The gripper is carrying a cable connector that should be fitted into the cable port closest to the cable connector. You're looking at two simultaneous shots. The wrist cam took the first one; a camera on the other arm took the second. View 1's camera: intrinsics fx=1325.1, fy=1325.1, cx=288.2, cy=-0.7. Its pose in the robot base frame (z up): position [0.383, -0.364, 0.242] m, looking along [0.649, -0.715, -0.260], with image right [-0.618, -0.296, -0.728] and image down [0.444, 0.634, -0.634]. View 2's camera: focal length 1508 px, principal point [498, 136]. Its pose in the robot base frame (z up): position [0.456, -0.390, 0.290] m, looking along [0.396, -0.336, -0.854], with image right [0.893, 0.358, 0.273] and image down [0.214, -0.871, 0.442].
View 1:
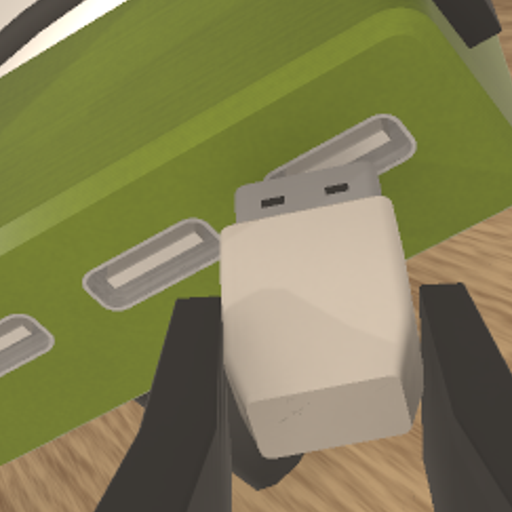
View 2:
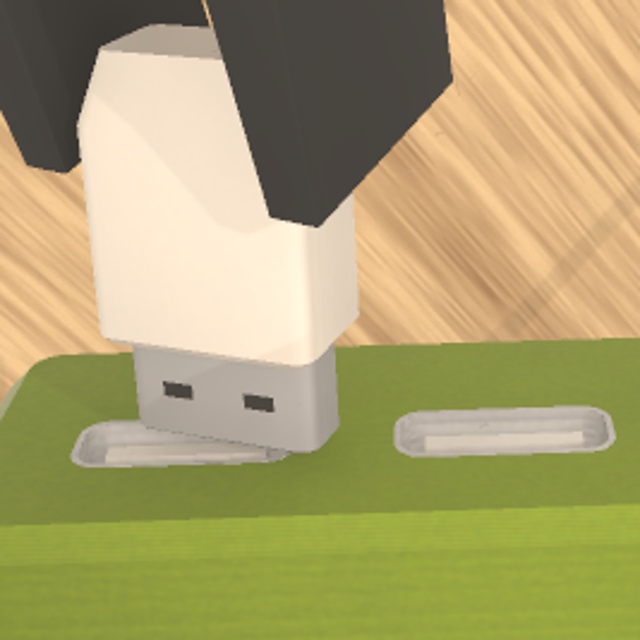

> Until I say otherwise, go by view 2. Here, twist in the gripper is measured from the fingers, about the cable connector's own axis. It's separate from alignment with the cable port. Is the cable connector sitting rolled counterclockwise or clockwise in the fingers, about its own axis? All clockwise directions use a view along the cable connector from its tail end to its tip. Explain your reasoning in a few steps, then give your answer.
Across its tip, its midline runs from [152, 410] to [330, 439]
Square in the fingers, that would run from [162, 402] to [320, 448]
So it's rolled about 10° counterclockwise
Final answer: Counterclockwise

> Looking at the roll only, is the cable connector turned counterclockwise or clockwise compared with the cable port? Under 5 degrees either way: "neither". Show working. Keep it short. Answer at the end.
Across its tip, its midline runs from [152, 410] to [330, 439]
Matched to the cable port, that would run from [139, 428] to [339, 420]
So it's rolled about 21° clockwise
Final answer: Clockwise

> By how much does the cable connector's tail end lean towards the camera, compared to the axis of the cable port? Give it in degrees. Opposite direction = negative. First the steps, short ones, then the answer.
If it were straight, the cable connector would be seen about 62° from end-on
It's seen about 61° from end-on
Its tail end leans 62 - 61 = 1° towards the camera, so its tip points away from the camera
Final answer: 1

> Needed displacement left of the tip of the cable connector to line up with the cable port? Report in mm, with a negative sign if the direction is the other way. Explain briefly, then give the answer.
Tip at [239, 424], cable port at [186, 441]
Gap along the axis ≈ 1.4 mm
Pushed straight in, it lands at [240, 439]
Its miss has a component of 53.6 px right
Scale that way ≈ 12.11 px/mm
Offset = 53.6 / 12.11 = 4.4 mm
Final answer: 4.4
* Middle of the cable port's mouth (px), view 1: [338, 165]
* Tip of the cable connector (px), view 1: [308, 191]
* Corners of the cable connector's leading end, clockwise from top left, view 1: [232, 186], [373, 157], [382, 196], [244, 224]
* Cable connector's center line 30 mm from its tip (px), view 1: [327, 391]
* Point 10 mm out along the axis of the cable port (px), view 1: [346, 224]
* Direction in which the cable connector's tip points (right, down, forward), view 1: [-0.05, -0.53, 0.85]
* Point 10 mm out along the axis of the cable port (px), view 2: [178, 332]
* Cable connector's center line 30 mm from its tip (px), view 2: [211, 82]
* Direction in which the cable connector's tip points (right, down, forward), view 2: [0.02, 0.95, 0.32]
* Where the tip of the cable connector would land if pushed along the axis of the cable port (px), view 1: [307, 183]

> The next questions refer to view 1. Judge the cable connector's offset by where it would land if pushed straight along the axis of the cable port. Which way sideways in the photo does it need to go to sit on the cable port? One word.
right

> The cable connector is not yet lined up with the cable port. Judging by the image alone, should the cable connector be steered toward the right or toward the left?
Toward the right
